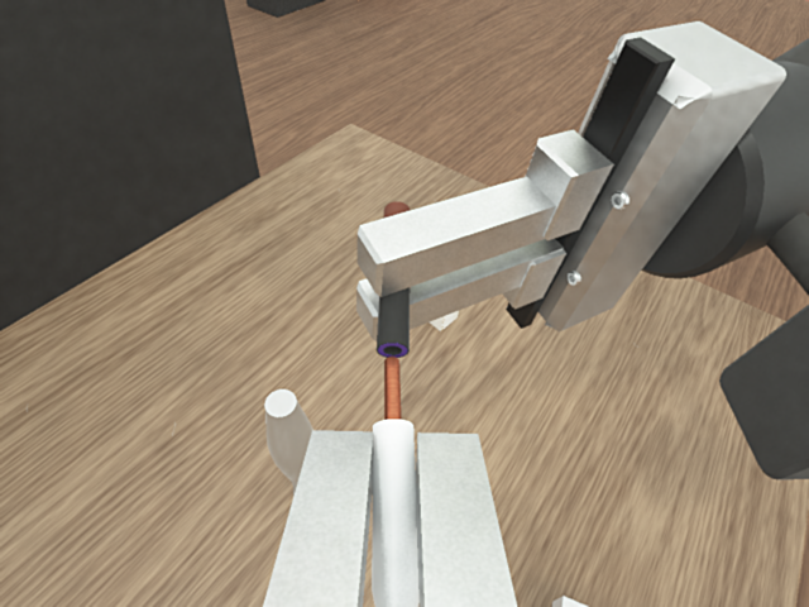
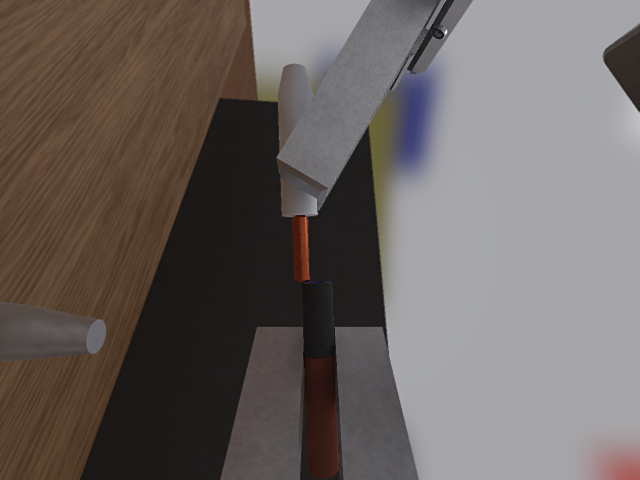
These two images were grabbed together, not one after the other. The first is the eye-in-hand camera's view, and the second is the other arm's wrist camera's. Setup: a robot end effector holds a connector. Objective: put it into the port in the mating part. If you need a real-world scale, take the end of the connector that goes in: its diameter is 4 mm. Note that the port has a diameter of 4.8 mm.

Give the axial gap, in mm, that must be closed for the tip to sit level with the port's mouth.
0.2 mm

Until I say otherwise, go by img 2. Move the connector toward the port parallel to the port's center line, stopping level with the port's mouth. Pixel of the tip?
(302, 282)

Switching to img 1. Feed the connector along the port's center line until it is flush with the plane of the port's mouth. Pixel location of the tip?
(391, 358)

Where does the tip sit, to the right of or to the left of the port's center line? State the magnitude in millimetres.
0.2 mm left

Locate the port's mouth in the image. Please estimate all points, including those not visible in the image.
(392, 350)

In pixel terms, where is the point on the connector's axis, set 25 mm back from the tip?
(393, 457)

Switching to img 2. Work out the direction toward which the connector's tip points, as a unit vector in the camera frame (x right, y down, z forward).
[0.04, 1.00, 0.00]

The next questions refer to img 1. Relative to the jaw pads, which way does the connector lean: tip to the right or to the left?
Left

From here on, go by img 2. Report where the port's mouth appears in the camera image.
(316, 282)

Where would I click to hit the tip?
(302, 282)

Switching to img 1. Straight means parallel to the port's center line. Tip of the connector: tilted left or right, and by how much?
Left by 2.7°

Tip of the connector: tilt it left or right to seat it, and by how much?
Right by 2.7°

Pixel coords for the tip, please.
(391, 358)

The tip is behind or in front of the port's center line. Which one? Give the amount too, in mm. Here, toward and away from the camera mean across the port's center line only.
4.0 mm behind

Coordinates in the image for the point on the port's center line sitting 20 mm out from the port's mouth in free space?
(390, 428)

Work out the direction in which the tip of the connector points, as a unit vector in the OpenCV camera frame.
[-0.03, -0.83, 0.56]
